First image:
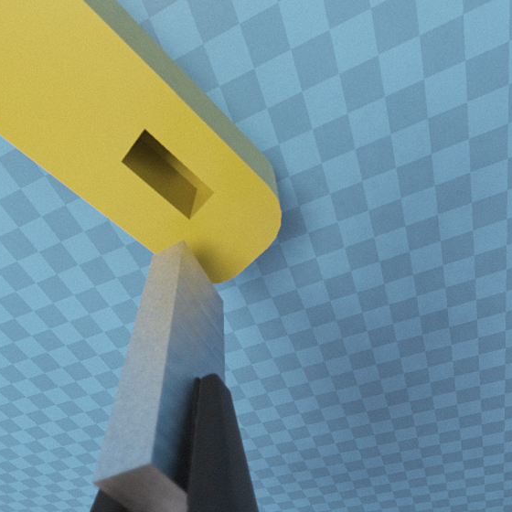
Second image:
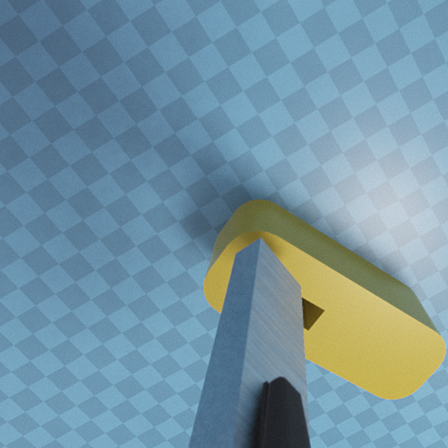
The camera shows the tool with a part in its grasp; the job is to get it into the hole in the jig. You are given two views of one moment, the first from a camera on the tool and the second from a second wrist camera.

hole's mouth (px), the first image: [168, 177]
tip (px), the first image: [189, 279]
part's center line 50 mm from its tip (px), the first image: [174, 423]
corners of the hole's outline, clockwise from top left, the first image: [144, 128], [214, 192], [189, 220], [120, 161]
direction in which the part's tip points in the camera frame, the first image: [-0.02, -0.64, 0.77]
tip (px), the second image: [268, 270]
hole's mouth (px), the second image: [292, 306]
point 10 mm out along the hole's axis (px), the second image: [293, 328]
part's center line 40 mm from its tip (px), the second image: [258, 396]
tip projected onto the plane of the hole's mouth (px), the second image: [268, 251]
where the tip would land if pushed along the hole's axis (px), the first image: [193, 259]
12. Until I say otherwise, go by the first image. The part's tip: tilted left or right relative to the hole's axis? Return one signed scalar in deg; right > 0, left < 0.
-2
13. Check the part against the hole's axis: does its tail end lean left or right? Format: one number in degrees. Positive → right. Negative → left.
+2
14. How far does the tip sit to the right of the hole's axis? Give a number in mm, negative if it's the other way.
+12.4
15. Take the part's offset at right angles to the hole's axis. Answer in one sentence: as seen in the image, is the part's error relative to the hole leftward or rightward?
Its error is rightward.
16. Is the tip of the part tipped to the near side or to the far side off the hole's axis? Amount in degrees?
far side, 2°
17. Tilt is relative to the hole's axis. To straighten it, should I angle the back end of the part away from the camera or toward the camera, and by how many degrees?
Away from the camera, 2 degrees
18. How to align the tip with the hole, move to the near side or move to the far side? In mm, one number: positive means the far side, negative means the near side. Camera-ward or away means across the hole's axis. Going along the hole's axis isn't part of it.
-20.7
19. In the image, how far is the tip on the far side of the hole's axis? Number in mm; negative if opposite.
+20.7
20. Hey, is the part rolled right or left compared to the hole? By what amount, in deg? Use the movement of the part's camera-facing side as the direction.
right, 19°
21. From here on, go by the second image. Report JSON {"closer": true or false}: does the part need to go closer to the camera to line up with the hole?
{"closer": false}
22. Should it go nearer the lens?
No
